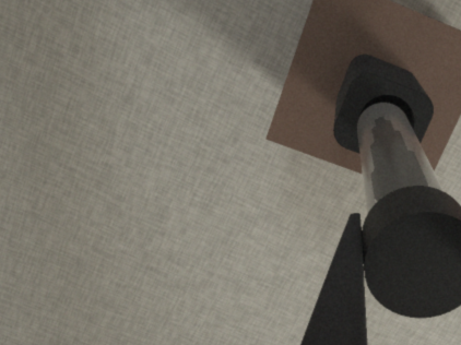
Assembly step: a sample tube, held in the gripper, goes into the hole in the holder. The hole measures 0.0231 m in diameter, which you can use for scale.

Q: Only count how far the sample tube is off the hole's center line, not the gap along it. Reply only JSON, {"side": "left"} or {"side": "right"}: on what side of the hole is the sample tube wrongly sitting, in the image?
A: {"side": "left"}
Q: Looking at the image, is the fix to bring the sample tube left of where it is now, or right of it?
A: The fix is to bring it right.
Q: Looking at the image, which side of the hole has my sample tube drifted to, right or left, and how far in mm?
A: Left, 2.0 mm
